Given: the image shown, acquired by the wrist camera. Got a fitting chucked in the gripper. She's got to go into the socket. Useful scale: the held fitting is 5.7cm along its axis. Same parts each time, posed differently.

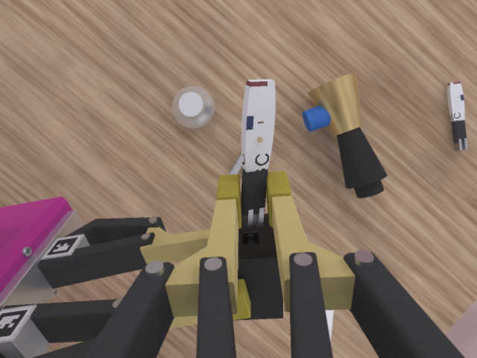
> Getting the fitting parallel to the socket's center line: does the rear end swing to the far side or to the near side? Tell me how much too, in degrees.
2 deg to the near side
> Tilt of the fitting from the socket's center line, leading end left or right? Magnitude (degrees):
6 deg left
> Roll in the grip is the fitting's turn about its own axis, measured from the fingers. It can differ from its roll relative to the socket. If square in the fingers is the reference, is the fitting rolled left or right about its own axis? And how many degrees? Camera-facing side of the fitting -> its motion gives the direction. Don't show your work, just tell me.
22 deg right
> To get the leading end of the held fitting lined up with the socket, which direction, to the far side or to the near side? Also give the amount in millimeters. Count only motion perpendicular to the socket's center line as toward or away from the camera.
1.0 mm to the far side
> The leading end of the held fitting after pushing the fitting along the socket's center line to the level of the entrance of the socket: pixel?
(252, 239)

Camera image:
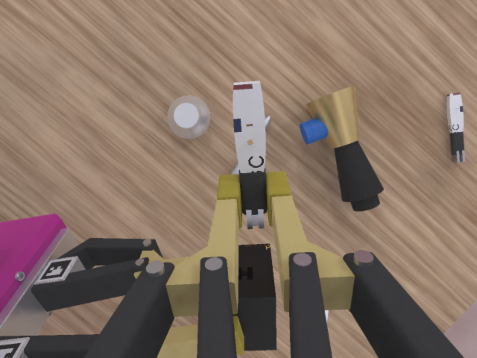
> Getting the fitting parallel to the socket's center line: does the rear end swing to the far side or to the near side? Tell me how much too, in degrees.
2 deg to the near side
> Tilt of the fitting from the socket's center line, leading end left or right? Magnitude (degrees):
1 deg right
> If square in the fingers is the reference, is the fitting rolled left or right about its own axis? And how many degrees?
0 deg
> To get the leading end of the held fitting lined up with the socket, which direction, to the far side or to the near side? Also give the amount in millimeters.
8.1 mm to the near side
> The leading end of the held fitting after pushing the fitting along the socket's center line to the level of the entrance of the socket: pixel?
(257, 258)

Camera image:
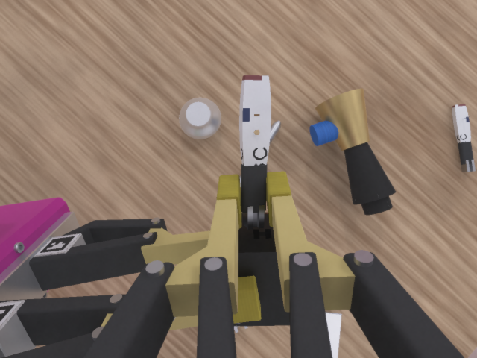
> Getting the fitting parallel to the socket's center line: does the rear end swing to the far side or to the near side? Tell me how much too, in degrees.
8 deg to the near side
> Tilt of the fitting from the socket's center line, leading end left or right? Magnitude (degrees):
2 deg left
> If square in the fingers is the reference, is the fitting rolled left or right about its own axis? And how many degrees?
17 deg right
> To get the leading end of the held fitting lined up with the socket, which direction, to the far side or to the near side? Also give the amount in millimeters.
2.1 mm to the near side
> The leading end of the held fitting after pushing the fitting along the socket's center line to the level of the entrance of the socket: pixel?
(253, 231)

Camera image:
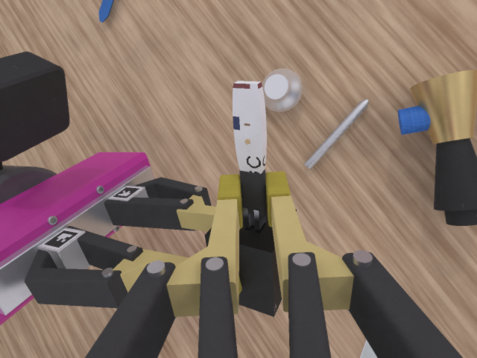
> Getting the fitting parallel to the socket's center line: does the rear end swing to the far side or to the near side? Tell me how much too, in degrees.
0 deg
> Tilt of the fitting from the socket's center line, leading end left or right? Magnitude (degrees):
0 deg
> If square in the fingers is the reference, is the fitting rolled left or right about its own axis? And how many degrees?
25 deg left
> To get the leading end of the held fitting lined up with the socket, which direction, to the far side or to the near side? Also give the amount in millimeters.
0.1 mm to the near side
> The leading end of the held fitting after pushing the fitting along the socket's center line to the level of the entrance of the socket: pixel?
(255, 226)

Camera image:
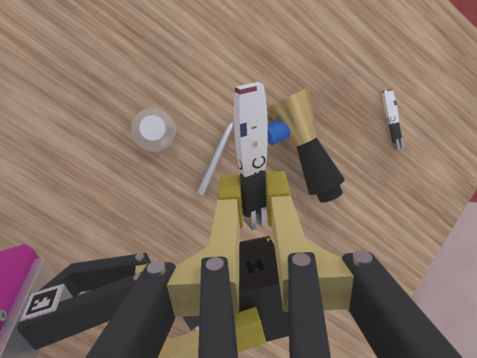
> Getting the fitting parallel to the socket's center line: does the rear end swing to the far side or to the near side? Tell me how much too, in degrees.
3 deg to the far side
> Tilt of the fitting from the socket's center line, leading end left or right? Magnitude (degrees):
1 deg left
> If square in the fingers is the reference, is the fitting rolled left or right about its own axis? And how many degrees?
29 deg right
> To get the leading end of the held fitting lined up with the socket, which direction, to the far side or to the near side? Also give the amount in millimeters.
3.2 mm to the near side
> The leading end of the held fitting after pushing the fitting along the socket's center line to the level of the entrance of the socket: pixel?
(257, 260)

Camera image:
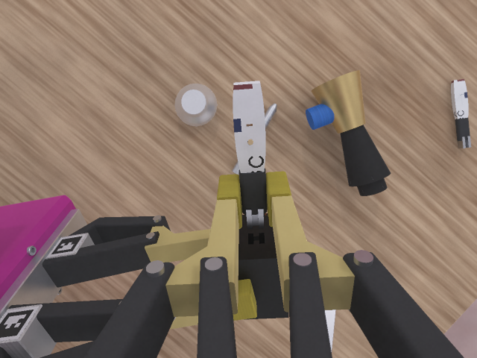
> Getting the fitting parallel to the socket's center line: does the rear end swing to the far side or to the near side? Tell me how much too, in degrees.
0 deg
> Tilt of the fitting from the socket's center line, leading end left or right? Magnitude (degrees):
0 deg
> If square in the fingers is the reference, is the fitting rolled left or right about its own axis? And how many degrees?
0 deg
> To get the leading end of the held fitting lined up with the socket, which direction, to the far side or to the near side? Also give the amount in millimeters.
0.0 mm
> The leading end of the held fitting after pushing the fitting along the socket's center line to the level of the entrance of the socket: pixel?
(256, 238)
